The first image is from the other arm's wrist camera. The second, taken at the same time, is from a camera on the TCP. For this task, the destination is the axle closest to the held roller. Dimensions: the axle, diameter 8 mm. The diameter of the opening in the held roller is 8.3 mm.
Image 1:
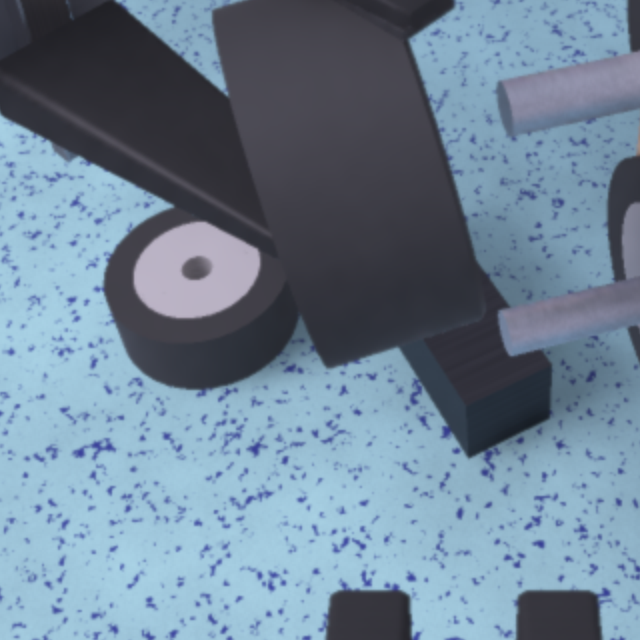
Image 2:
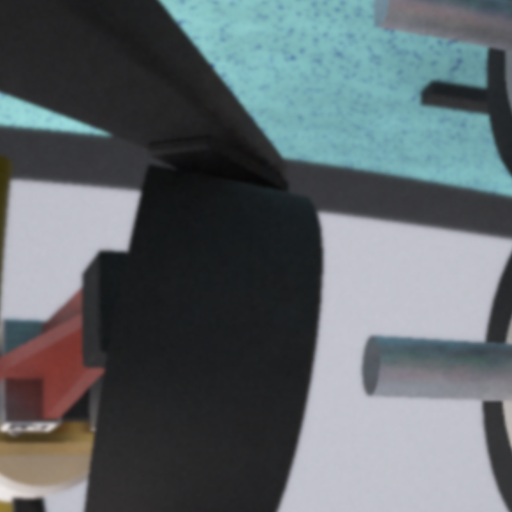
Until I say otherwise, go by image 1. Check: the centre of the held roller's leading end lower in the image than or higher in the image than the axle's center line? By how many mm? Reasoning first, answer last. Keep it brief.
Leading end at (429, 141), axle at (504, 108)
Gap along the axis ≈ 12.1 mm
Pushed straight on, it lands at (516, 122)
Its miss has a component of 15.8 px down in the image
Scale that way ≈ 7.33 px/mm
Offset = 15.8 / 7.33 = 2.2 mm
Final answer: 2.2 mm lower
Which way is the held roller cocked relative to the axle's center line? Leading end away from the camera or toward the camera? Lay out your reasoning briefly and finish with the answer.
If it were straight, the held roller would be seen about 81° from end-on
It's seen about 86° from end-on
Its rear end leans 86 - 81 = 5° away from the camera, so its leading end points toward the camera
Final answer: Toward
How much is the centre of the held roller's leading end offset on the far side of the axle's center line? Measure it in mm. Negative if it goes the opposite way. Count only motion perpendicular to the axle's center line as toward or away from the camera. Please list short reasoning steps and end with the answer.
Image 1: leading end at (429, 141), axle at (504, 108)
Image 2: leading end at (271, 378), axle at (370, 365)
Let g be the gap along the axis, d the offset away from image 1's camera, and s the offset downward in image 1
s ≈ 2.2 mm
In image 1 it looks 10.7 mm out along the axis: 0.98 g + 0.22 d = 10.7
In image 2 it looks 2.3 mm across the axis (down is positive): -0.71 d - 0.7 s = 2.3
Solving: g = 12.1 mm, d = -5.4 mm
Final answer: -5.4
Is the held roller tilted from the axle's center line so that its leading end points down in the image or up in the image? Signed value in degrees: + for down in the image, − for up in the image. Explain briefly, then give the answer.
Leading end at (429, 141)
20 mm back along its center line: (284, 186)
If it were straight, that would be at (280, 173)
The difference has a component of 13.9 px down in the image
At about 7.65 px/mm, that's 13.9 / 7.65 = 1.8 mm
Its rear end leans asin(1.8 / 20) = 5° that way, so its leading end points up in the image
Final answer: -5
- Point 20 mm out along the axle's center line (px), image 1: (364, 139)
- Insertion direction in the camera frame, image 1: [0.96, -0.22, 0.17]
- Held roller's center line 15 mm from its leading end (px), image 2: (161, 358)
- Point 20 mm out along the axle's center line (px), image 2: (219, 357)
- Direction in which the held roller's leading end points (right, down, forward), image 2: [0.96, 0.18, 0.20]
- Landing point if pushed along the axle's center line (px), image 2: (358, 382)
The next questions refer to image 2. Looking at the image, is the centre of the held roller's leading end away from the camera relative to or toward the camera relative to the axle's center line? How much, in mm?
5.3 mm away
